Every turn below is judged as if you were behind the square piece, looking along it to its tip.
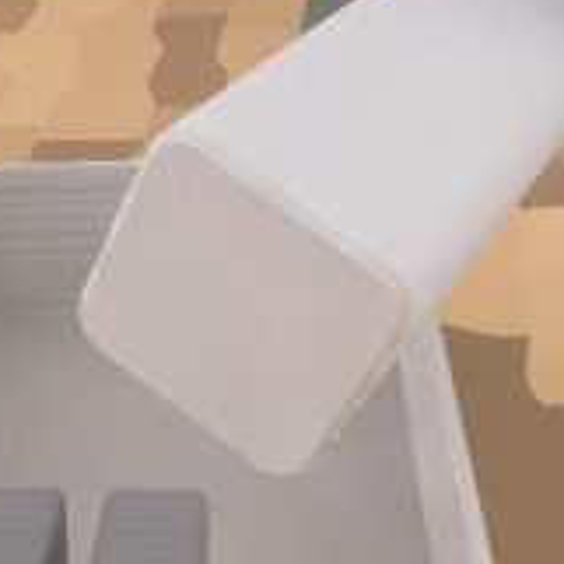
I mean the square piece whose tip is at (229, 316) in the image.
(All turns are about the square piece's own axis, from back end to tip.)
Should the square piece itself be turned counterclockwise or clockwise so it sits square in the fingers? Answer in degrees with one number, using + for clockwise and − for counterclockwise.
28

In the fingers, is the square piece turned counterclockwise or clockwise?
counterclockwise
